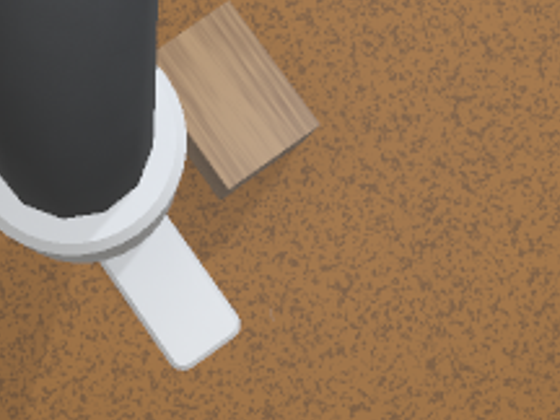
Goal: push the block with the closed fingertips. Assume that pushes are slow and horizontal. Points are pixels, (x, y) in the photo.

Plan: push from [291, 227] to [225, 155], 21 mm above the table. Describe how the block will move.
It slides, and turns clockwise by about 15° (seen from above).
